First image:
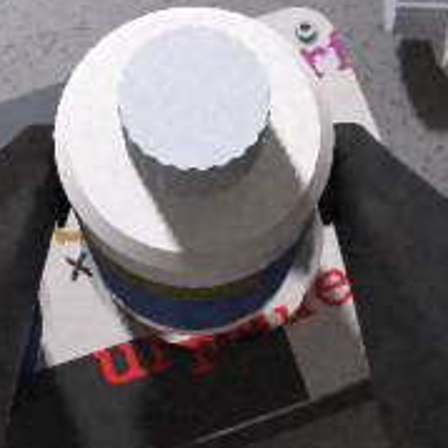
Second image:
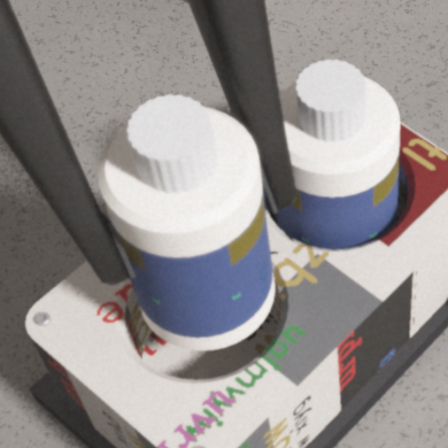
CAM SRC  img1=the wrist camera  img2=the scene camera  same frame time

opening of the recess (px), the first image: [208, 230]
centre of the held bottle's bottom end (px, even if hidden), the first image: [193, 237]
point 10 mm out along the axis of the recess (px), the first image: [209, 218]
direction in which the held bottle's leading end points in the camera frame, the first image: [0.02, 0.35, 0.94]
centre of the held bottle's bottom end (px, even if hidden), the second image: [207, 294]
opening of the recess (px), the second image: [202, 306]
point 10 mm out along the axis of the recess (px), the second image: [197, 286]
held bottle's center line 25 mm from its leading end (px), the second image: [196, 243]
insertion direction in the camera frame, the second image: [-0.02, 0.55, 0.83]
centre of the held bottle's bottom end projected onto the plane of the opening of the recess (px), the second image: [208, 297]
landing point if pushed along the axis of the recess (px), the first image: [193, 239]
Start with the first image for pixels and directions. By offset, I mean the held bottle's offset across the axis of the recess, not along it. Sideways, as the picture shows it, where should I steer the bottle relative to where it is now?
Further right
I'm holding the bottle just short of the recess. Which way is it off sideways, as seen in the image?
Left.
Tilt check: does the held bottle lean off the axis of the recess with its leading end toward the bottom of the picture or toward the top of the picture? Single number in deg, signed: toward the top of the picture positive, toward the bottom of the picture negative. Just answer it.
-1
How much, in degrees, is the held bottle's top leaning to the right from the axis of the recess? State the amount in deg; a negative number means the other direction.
0
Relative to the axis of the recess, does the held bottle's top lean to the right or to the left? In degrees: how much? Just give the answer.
0°
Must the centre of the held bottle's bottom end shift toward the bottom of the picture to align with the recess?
no
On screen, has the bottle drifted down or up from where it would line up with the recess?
Down
